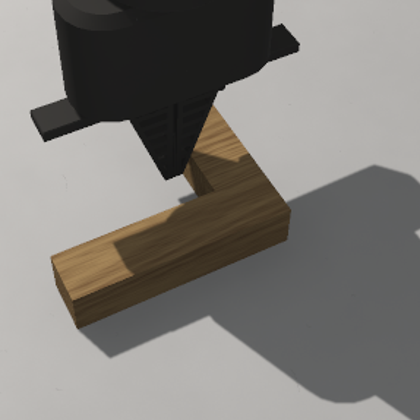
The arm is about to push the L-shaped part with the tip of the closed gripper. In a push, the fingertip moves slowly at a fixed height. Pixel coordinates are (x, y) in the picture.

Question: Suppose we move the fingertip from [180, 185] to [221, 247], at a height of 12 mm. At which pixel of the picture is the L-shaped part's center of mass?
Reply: [183, 192]

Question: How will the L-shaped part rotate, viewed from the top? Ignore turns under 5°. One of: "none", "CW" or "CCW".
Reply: none
